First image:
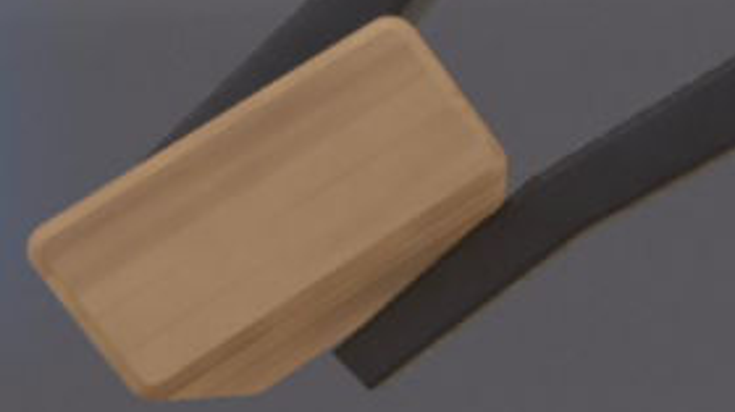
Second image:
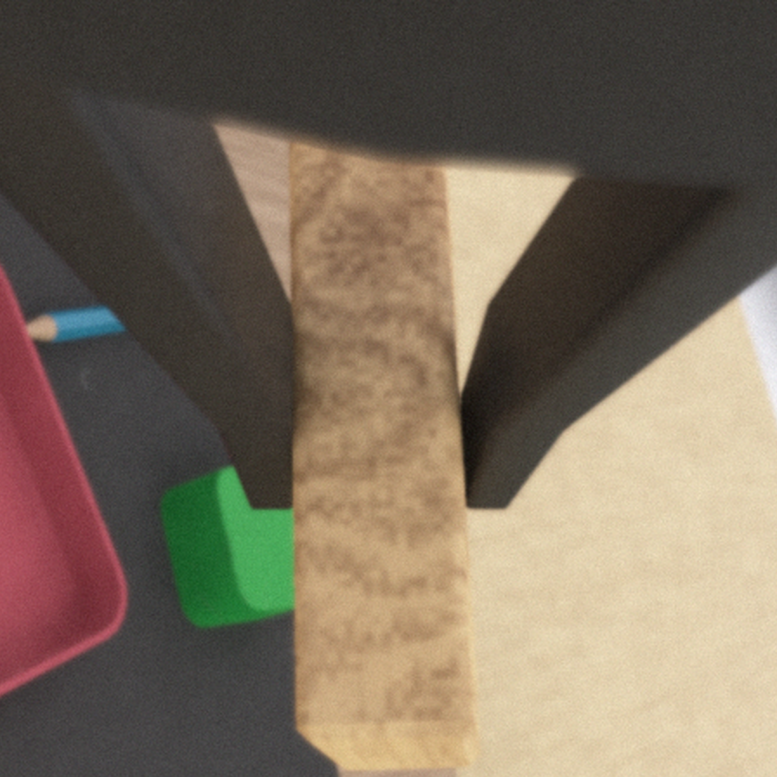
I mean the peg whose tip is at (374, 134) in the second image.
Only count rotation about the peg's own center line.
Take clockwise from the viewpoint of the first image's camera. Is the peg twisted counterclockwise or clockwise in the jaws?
clockwise
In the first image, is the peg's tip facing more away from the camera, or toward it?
toward
